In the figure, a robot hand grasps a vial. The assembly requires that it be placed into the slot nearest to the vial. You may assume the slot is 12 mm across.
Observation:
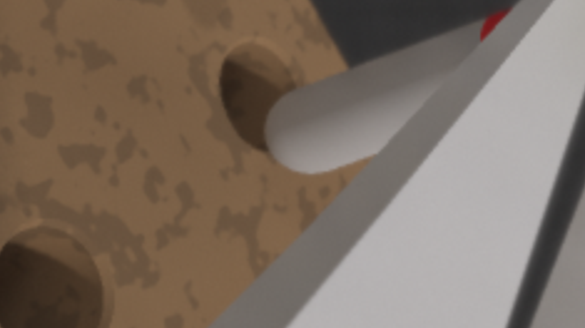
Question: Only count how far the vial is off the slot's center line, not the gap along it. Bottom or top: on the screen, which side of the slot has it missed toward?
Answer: bottom
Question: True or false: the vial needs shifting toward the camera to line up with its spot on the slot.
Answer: False
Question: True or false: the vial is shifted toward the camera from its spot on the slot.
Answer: True
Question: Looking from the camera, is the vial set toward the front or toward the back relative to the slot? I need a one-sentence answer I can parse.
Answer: It is set toward the front.
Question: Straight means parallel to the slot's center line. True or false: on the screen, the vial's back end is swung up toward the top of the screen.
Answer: True
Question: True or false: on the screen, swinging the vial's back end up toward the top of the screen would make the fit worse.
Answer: True
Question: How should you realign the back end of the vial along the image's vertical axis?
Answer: Tilt it down
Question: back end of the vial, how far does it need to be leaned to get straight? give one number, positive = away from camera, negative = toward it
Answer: +1.8°
